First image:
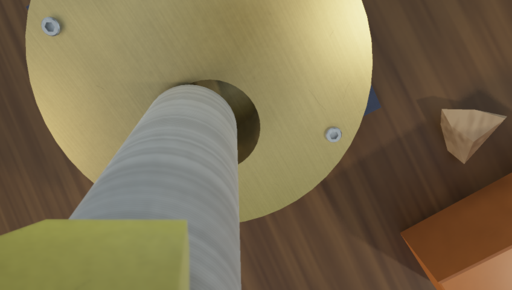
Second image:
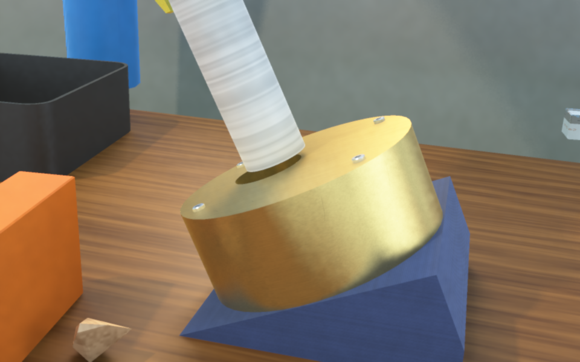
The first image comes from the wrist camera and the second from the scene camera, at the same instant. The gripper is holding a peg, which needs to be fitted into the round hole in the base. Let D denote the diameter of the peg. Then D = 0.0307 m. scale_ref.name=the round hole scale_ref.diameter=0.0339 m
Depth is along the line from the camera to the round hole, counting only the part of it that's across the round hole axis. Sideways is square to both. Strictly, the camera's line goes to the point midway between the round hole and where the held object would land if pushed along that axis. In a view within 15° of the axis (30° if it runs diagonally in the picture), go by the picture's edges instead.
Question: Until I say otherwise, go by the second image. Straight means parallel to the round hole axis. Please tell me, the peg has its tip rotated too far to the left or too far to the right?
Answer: Too far to the right.
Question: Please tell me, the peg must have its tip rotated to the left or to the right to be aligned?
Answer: To the left.
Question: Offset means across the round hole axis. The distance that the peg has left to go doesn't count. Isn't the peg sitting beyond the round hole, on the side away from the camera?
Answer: Yes
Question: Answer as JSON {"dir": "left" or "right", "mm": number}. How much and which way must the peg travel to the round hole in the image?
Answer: {"dir": "left", "mm": 5.5}
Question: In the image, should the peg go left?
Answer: Yes
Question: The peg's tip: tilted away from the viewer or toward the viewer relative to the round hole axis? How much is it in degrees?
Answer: Away, 2°
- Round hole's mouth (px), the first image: (211, 127)
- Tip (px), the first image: (191, 129)
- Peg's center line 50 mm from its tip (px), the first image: (167, 211)
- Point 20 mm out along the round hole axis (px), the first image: (205, 150)
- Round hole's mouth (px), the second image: (268, 169)
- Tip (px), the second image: (275, 157)
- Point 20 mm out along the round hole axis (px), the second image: (252, 130)
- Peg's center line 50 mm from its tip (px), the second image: (232, 60)
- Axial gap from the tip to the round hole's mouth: 3.3 mm
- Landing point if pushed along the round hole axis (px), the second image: (278, 163)
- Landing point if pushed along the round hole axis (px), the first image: (193, 125)
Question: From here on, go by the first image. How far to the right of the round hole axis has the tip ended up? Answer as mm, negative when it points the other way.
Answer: -6.3
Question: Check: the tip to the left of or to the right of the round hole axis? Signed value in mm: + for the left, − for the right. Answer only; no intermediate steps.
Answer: 6.3
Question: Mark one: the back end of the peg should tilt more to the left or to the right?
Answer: left
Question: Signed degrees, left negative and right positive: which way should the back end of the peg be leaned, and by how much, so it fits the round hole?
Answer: -2°
